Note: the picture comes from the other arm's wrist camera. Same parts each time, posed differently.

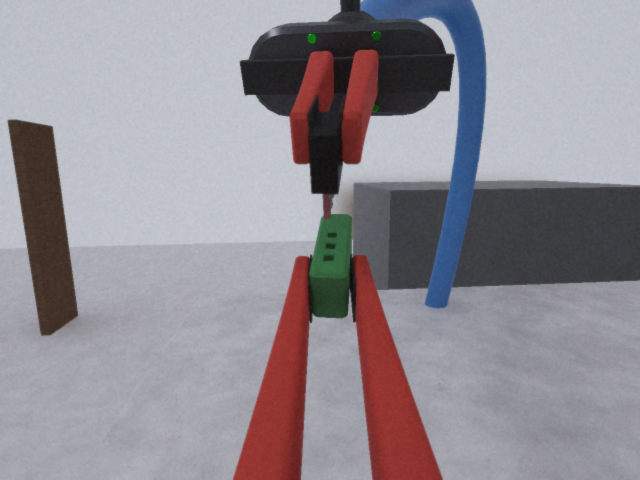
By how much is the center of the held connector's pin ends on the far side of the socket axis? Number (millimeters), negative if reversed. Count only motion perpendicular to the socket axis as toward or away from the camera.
0

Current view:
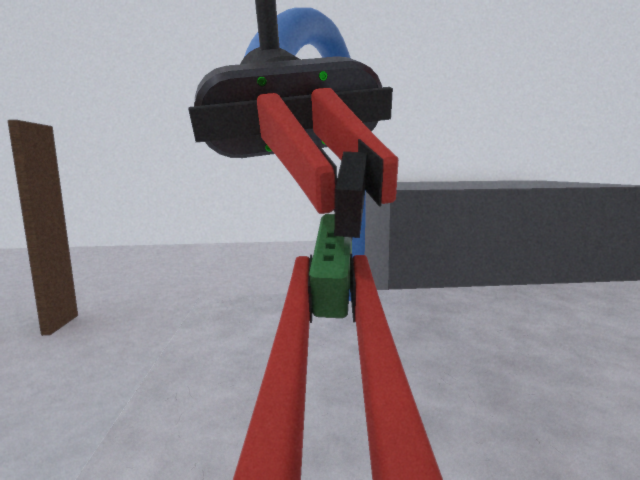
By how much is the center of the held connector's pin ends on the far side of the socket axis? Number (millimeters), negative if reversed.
0

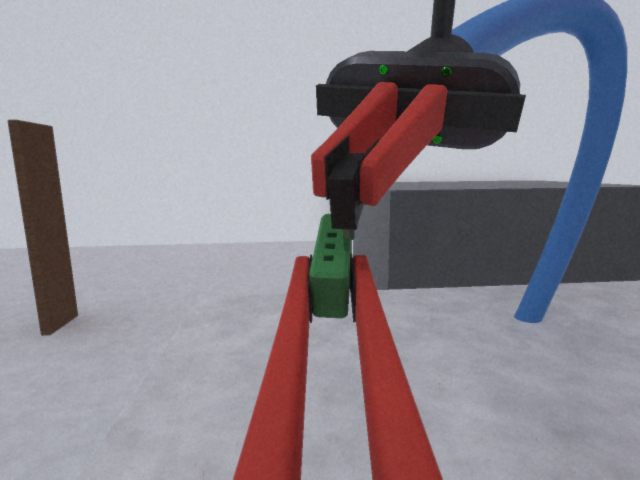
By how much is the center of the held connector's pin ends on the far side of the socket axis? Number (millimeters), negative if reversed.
4

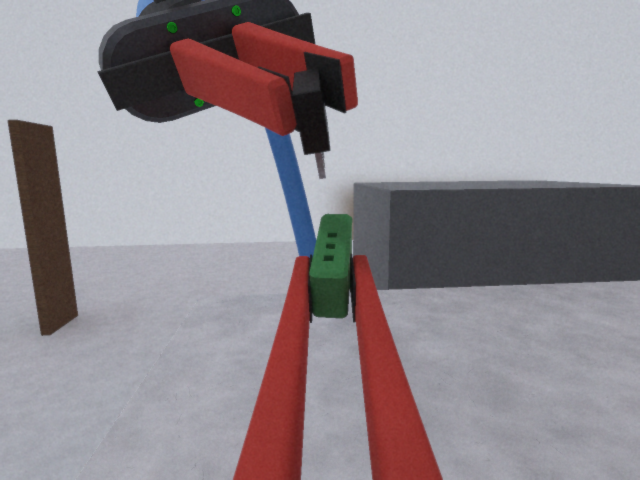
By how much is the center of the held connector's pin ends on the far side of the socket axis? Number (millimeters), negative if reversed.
10

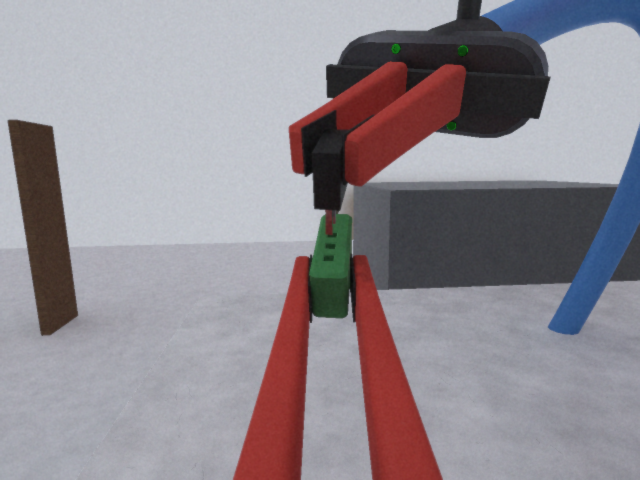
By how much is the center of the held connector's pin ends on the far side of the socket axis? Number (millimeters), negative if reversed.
-2

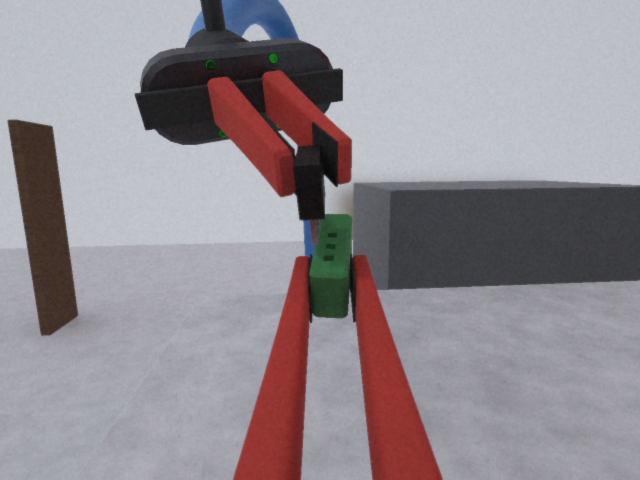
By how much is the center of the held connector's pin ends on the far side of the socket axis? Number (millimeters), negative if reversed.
1

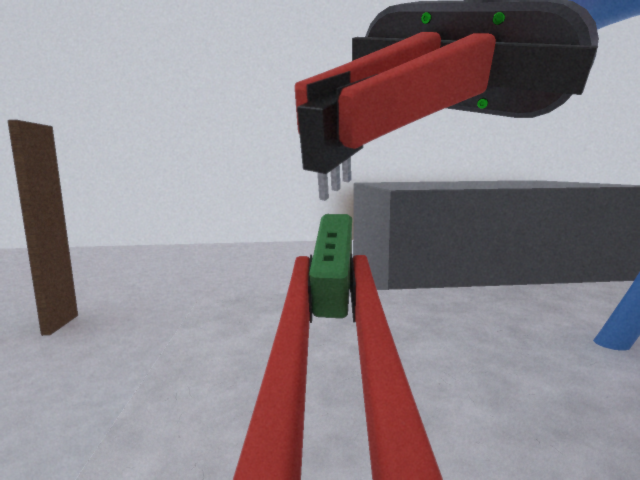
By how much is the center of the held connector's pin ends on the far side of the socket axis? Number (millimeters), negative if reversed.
-2

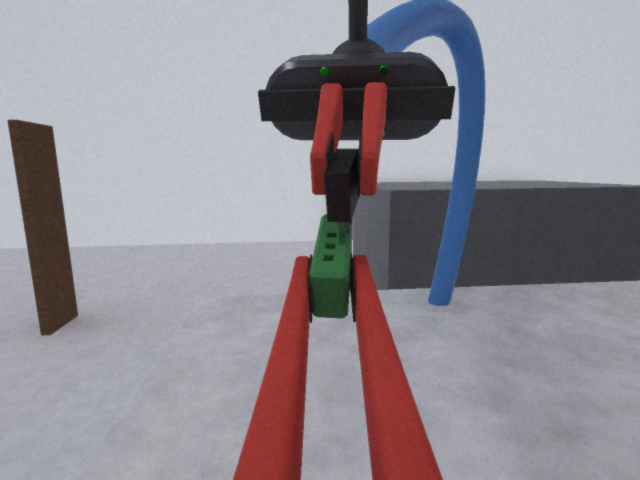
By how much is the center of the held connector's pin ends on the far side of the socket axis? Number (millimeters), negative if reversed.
9
